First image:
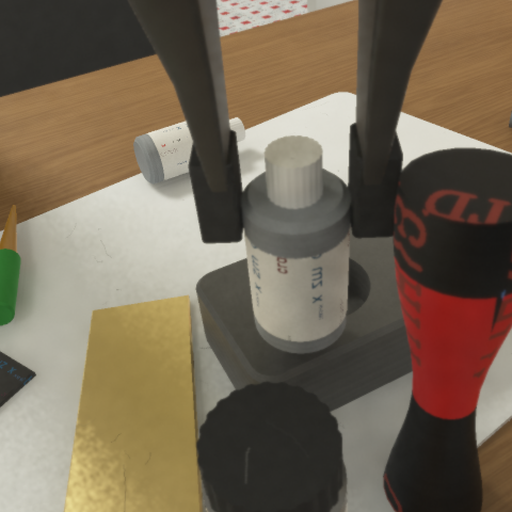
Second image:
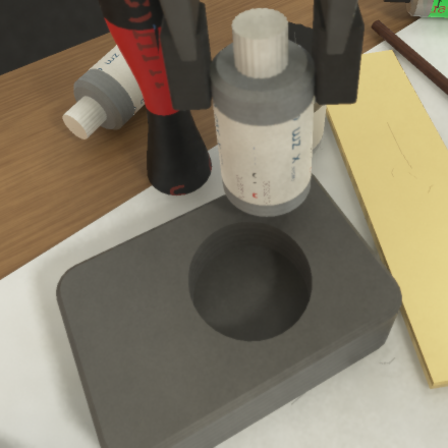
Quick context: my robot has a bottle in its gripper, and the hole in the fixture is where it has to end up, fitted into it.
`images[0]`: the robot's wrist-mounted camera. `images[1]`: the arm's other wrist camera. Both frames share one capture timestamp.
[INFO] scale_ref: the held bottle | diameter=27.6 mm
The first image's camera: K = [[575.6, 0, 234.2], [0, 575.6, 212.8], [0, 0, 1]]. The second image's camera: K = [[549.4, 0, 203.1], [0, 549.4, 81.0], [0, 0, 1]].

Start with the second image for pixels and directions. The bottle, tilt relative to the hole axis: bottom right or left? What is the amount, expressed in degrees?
1° right

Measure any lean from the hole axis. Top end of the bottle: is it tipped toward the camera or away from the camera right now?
away

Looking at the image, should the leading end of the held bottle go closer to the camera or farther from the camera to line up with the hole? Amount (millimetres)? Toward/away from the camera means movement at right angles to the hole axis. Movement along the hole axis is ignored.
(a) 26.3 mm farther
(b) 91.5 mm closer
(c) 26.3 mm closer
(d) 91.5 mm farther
c

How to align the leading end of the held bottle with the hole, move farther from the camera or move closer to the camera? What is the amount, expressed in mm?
26.3 mm closer
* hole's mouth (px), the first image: (316, 284)
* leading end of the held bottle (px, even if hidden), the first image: (300, 319)
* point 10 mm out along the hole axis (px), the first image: (315, 261)
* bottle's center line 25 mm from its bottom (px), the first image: (297, 261)
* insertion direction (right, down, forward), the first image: [0.12, 0.82, 0.56]
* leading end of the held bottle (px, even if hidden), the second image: (266, 184)
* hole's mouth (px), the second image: (249, 276)
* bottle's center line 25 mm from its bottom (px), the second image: (264, 128)
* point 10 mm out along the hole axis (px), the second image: (248, 261)
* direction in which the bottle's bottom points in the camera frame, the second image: [0.10, 0.76, 0.64]
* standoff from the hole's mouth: 9.3 mm
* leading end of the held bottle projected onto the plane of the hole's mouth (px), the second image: (266, 200)
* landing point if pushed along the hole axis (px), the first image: (301, 341)

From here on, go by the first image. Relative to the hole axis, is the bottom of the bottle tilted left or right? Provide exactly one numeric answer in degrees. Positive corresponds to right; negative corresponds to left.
-1
